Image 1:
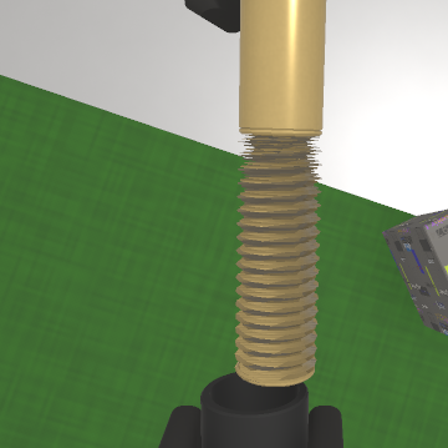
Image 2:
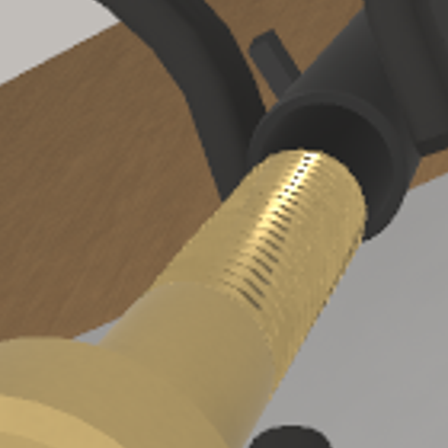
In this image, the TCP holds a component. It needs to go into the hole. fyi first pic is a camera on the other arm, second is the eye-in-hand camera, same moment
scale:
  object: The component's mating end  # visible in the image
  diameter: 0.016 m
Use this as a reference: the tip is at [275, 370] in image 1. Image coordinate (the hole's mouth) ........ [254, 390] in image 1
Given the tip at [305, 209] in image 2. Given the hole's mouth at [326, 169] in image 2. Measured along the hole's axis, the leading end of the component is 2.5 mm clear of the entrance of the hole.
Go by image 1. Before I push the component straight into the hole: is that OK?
No. Move the component 4.0 mm left and 2.8 mm towards the camera. Then push it straight in.
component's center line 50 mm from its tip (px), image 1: [281, 110]
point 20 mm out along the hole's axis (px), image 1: [254, 286]
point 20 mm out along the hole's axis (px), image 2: [293, 220]
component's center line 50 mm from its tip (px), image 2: [181, 378]
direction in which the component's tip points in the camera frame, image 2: [0.28, -0.09, 0.96]
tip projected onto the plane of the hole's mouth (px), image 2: [309, 203]
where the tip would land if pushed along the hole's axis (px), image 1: [275, 383]

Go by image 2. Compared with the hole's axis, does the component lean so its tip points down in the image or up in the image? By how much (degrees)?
0 deg

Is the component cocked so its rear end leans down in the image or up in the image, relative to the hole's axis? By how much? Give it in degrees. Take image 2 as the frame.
0 deg
